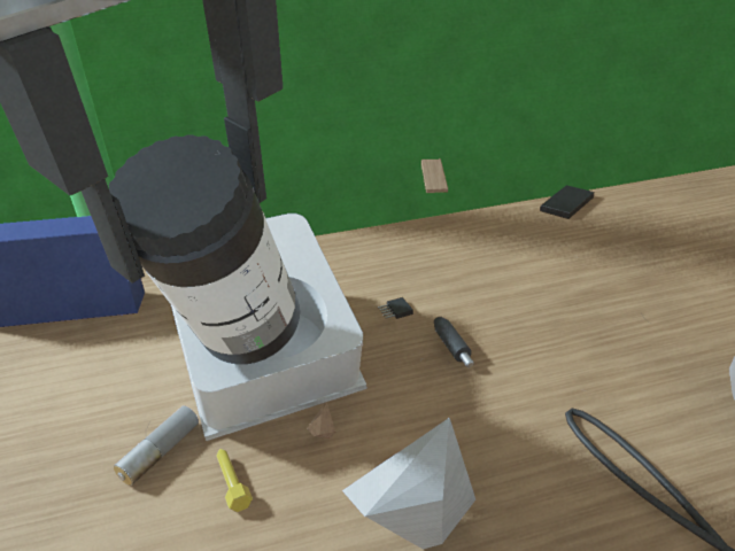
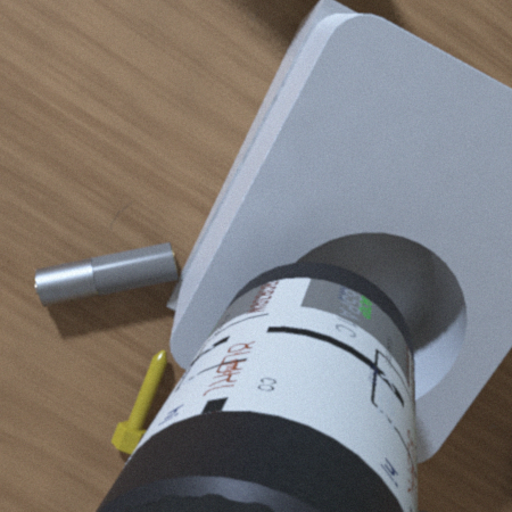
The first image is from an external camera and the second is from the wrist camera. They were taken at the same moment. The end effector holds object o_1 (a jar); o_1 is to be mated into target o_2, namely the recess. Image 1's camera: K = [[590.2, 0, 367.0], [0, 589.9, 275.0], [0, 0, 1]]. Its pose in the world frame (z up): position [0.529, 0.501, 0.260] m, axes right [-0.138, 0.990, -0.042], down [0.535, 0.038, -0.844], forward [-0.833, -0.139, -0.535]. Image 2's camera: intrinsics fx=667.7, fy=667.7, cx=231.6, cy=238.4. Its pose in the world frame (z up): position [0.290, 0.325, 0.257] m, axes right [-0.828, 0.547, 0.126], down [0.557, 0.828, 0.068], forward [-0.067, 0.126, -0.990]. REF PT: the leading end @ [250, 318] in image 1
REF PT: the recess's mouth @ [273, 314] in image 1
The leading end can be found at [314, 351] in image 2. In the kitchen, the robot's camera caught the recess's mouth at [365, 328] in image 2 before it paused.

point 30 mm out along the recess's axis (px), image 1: [270, 281]
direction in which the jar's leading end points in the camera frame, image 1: [0.10, 0.54, 0.84]
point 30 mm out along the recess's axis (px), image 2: [385, 377]
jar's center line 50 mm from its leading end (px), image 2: [285, 449]
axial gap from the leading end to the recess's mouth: 13.4 mm
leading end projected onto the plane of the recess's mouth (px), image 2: [309, 330]
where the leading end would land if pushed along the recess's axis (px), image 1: [252, 333]

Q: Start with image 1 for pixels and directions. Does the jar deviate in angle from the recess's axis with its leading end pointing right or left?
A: right

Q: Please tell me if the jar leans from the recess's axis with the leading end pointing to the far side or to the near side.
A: far side

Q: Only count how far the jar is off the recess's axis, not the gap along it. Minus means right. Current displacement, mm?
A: 13.2 mm

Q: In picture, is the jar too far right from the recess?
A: No

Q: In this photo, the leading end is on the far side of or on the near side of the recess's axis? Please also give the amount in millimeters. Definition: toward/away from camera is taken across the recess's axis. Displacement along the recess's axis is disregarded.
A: near side, 11.7 mm

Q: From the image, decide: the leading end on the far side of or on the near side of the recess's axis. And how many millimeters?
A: near side, 11.7 mm
